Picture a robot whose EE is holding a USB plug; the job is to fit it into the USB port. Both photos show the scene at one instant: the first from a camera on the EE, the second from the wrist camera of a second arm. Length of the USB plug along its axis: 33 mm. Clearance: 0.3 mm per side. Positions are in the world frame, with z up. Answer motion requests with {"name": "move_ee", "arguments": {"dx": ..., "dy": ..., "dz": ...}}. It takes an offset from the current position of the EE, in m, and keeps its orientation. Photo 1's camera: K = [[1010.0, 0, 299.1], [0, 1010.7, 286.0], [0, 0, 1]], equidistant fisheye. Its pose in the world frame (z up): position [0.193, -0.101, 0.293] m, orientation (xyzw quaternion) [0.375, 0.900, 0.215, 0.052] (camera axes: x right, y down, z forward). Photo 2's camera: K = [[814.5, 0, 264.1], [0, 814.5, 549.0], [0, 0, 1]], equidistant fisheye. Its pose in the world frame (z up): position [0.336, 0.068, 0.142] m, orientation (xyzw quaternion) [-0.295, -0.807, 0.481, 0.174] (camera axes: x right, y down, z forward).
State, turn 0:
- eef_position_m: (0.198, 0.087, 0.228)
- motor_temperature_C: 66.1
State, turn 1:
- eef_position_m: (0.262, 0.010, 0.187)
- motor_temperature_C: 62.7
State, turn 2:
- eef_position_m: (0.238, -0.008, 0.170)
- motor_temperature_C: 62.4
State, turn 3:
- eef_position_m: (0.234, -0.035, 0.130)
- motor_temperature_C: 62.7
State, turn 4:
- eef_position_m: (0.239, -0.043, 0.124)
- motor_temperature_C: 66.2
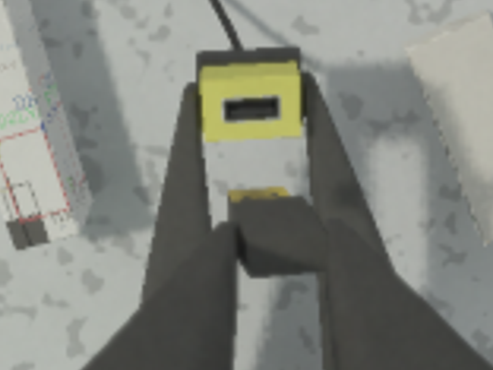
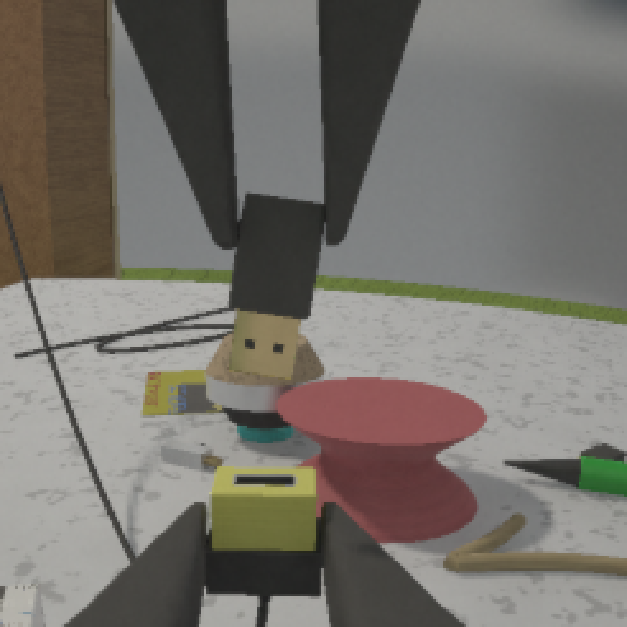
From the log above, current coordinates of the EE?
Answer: (0.239, -0.043, 0.124)

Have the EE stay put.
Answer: {"name": "move_ee", "arguments": {"dx": 0.000, "dy": 0.000, "dz": 0.000}}
